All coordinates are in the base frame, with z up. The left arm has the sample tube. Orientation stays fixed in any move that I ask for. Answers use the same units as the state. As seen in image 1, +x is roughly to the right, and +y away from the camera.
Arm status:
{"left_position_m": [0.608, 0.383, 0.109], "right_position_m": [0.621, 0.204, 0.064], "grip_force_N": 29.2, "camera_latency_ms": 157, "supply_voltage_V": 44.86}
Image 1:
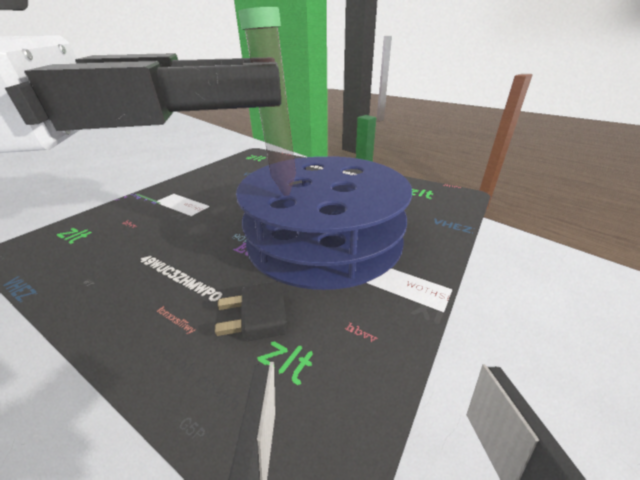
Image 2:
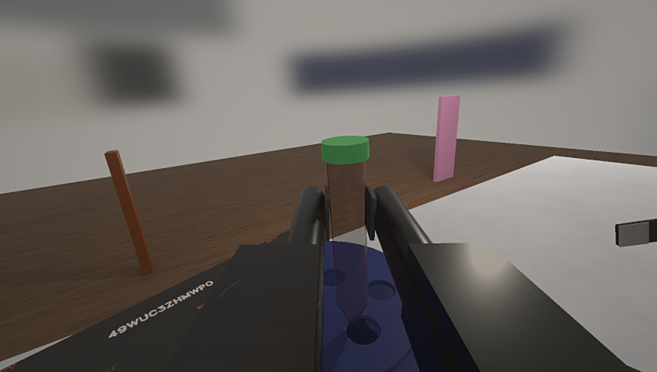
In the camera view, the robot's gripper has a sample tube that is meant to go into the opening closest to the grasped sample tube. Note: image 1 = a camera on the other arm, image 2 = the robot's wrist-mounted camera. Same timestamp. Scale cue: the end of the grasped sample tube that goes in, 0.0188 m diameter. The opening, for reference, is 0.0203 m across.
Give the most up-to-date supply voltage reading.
44.86 V
